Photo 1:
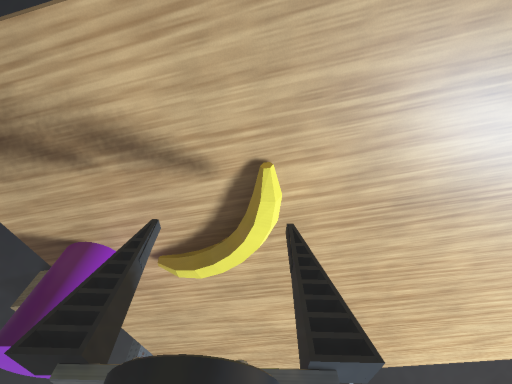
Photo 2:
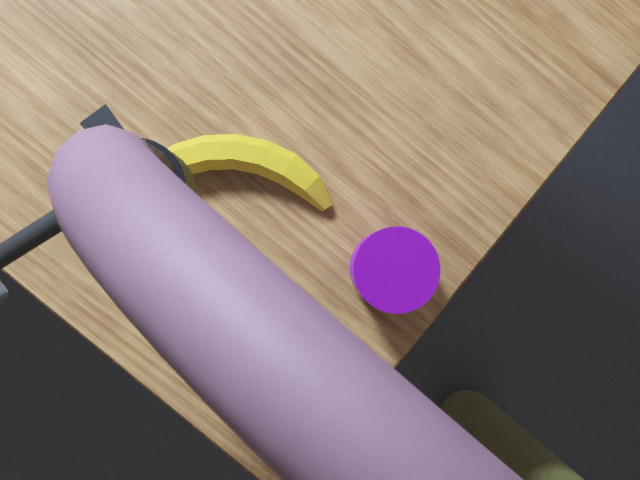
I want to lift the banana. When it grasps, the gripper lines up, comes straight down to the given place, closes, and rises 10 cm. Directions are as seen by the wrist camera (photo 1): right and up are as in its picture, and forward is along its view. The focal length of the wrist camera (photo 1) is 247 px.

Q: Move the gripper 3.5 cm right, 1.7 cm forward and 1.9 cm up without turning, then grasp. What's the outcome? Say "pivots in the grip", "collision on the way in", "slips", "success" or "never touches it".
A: never touches it

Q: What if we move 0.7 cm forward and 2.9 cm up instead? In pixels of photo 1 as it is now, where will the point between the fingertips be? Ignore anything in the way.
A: (224, 182)

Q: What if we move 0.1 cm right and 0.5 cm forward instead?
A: (225, 224)

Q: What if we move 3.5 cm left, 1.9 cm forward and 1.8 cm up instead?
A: (179, 198)
